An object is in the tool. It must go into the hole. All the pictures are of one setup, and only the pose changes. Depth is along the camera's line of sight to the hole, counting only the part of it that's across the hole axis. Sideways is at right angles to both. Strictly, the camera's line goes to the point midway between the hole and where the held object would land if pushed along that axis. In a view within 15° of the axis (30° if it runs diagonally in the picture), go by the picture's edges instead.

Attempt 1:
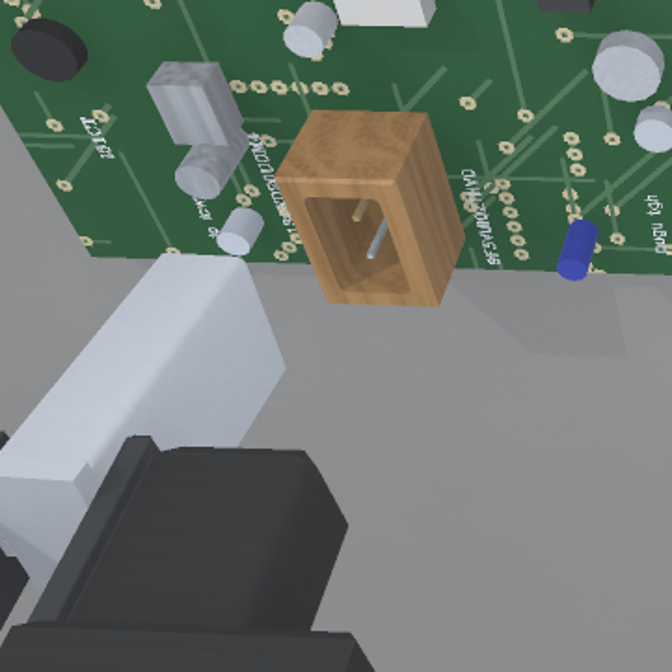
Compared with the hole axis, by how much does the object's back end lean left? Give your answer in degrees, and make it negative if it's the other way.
5

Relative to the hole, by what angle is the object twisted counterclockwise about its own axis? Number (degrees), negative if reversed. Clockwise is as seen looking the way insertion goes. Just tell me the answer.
0

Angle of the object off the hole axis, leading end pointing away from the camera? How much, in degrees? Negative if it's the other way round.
4

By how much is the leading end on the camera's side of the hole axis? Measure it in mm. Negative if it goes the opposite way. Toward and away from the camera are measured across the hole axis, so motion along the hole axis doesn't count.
6.8
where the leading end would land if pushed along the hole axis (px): (302, 176)

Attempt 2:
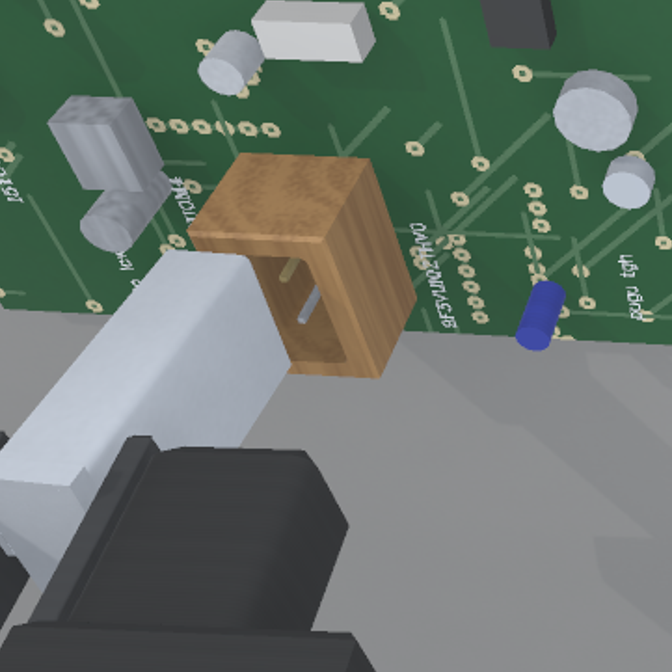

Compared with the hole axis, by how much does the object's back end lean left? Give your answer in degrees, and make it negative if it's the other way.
3

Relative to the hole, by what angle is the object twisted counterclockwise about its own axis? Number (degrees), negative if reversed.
0

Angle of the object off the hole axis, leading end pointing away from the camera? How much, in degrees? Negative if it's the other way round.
1

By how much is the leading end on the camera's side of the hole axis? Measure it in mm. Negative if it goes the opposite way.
0.3
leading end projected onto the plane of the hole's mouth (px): (244, 288)

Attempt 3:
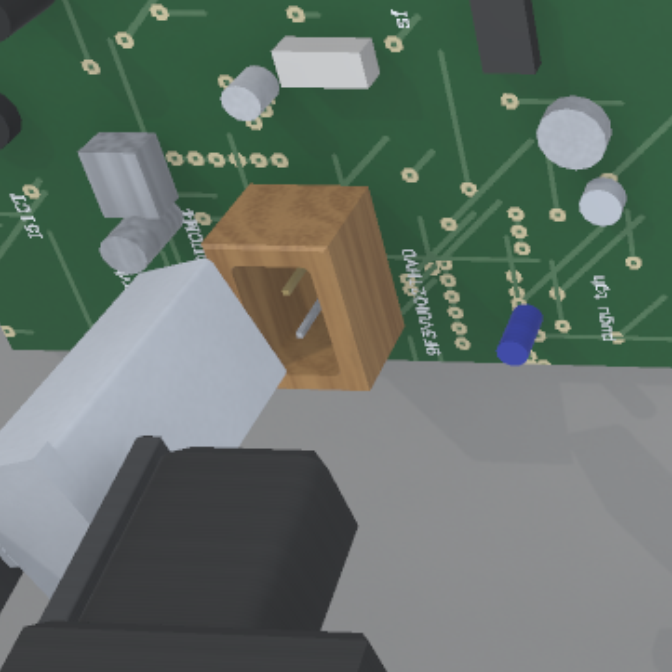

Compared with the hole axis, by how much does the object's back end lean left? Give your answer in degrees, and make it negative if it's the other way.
0

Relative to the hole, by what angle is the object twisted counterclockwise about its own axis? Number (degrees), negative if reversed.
16

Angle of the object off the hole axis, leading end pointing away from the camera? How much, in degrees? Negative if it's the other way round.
1

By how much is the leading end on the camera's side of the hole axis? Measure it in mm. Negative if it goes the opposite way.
6.6
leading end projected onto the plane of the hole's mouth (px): (263, 257)

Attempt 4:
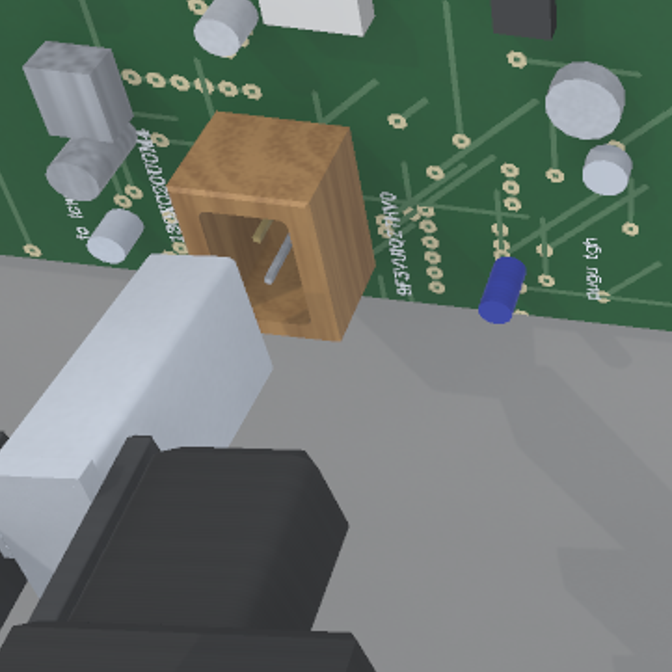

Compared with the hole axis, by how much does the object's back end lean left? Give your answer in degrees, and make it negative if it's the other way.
3

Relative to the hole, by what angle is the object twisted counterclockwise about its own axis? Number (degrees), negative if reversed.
6

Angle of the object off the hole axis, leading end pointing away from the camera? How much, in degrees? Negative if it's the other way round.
4
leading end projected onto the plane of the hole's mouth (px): (241, 265)

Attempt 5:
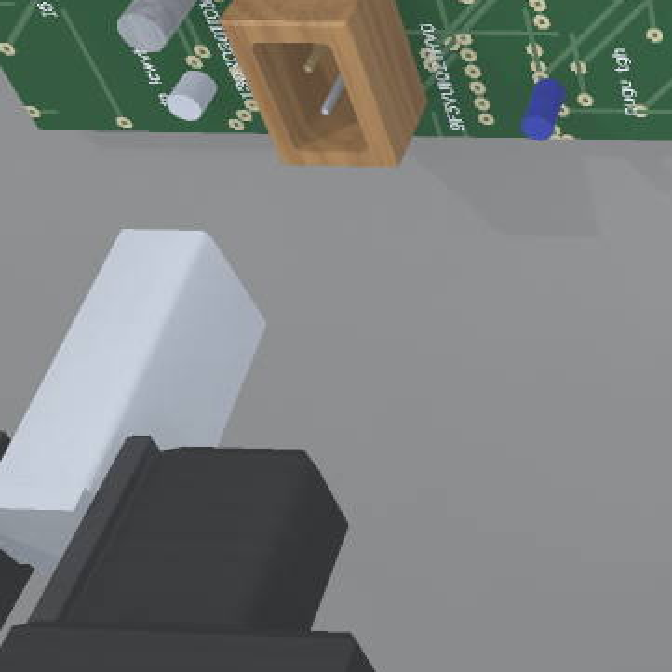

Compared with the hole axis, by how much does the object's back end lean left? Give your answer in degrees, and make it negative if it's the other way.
-4

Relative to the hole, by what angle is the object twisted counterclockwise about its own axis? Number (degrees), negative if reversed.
0

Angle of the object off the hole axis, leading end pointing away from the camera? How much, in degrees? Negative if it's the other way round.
-5

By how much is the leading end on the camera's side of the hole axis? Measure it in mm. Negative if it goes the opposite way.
-1.4
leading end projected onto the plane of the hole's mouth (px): (296, 101)

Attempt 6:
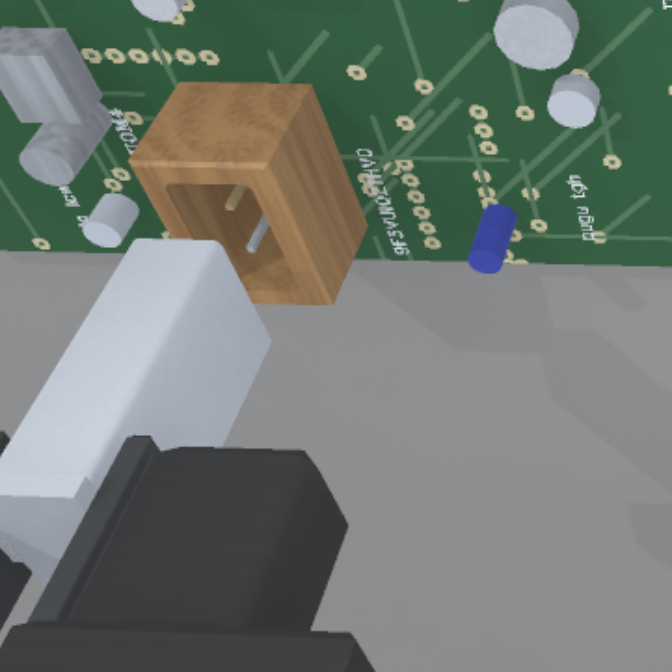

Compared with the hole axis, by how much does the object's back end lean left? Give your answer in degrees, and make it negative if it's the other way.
0

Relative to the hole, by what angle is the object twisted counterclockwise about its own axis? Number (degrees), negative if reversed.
0

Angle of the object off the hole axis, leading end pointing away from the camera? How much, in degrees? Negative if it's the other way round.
0

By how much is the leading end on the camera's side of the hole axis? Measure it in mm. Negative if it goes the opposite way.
0.0
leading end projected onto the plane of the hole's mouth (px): (234, 239)

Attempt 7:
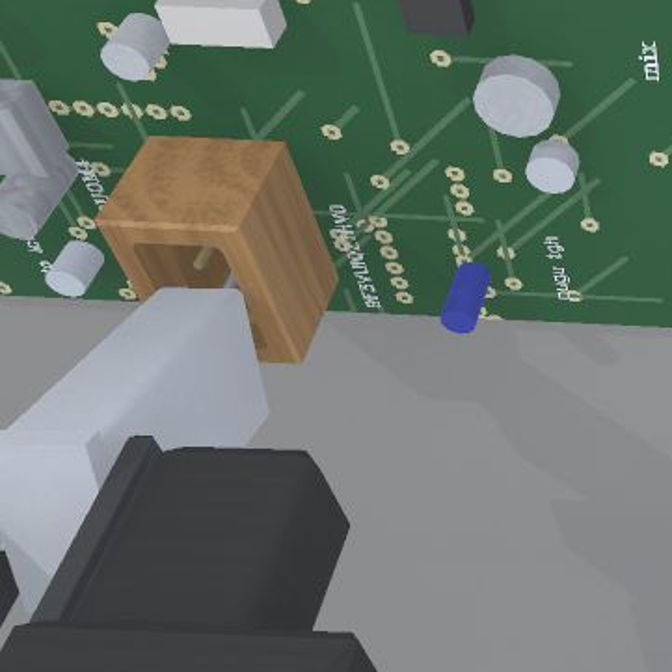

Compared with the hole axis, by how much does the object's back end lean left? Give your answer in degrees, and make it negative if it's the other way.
10

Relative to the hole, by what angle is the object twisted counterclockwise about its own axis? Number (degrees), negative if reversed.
1

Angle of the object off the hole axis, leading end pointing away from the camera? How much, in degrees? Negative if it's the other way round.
19

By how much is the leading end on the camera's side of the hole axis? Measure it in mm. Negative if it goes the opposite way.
-3.7
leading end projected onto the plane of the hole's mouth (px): (226, 331)

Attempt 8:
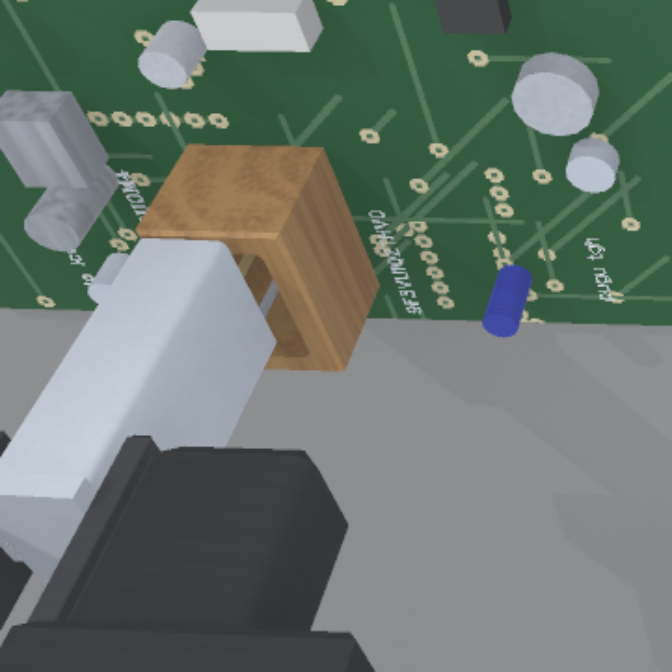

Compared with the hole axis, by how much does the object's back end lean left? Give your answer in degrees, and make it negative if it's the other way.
1

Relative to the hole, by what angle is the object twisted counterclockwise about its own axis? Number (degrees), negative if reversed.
0

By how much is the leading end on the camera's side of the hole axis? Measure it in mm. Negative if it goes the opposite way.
0.6
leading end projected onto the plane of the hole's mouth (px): (212, 290)
